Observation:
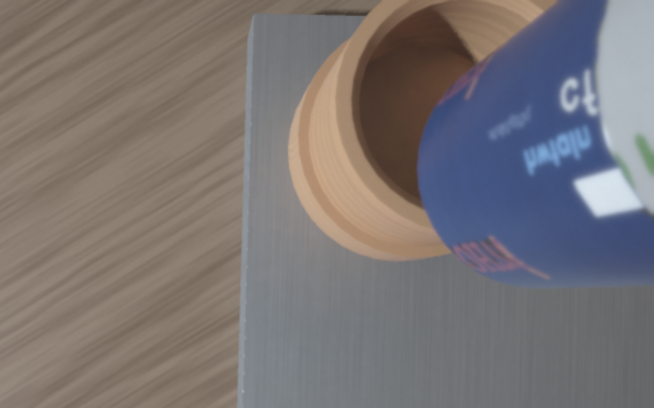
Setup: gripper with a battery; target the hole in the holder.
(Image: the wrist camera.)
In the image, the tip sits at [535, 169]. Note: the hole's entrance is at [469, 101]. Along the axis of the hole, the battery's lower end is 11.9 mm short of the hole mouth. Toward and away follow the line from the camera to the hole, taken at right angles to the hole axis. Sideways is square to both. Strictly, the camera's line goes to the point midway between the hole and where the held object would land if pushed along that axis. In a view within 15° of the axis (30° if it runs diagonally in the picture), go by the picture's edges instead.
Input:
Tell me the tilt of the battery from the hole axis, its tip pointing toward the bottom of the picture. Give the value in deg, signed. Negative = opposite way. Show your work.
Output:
Tip at [535, 169]
20 mm back along its center line: [636, 133]
If it were straight, that would be at [634, 132]
The difference has a component of 2.1 px toward the bottom of the picture
At about 9.26 px/mm, that's 2.1 / 9.26 = 0.2 mm
Its rear end leans asin(0.2 / 20) = 1° that way, so its tip points toward the top of the picture
So: -1

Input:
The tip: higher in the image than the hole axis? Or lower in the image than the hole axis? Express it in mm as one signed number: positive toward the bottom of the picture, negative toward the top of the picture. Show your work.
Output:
Tip at [535, 169], hole at [469, 101]
Gap along the axis ≈ 11.9 mm
Pushed straight in, it lands at [495, 184]
Its miss has a component of 85.8 px toward the bottom of the picture
Scale that way ≈ 6.4 px/mm
Offset = 85.8 / 6.4 = 13.4 mm
So: +13.4
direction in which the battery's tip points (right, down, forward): [0.00, 0.00, 1.00]
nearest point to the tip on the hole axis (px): [506, 75]
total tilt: 1 deg
